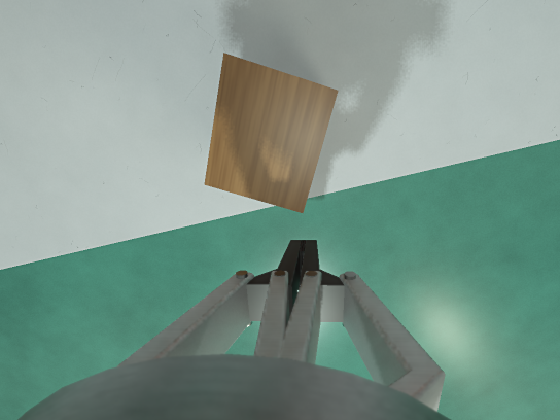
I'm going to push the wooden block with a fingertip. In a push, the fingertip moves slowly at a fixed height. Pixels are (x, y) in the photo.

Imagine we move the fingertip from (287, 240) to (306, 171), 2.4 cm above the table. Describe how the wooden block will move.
It slides, and turns counterclockwise by about 25° (seen from above).

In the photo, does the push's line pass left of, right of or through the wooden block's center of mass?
Right of it

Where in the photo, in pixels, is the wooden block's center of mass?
(275, 140)
